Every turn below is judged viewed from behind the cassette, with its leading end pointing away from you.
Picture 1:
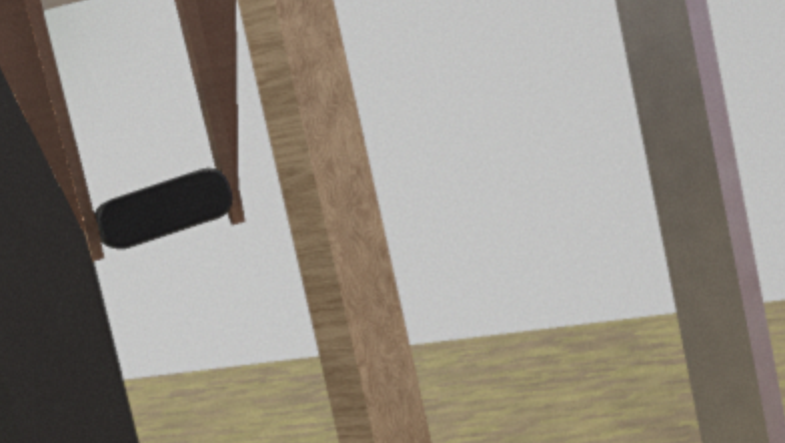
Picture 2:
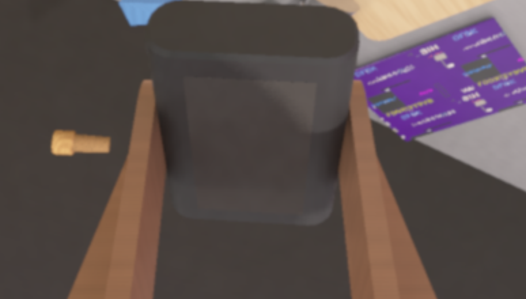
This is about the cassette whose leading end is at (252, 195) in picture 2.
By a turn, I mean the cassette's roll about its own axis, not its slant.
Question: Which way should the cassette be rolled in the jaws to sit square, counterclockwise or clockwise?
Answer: counterclockwise
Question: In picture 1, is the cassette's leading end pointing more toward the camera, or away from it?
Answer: toward
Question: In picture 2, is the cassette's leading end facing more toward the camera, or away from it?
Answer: away
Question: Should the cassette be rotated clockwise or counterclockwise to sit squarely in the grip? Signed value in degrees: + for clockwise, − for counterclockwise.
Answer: -3.6
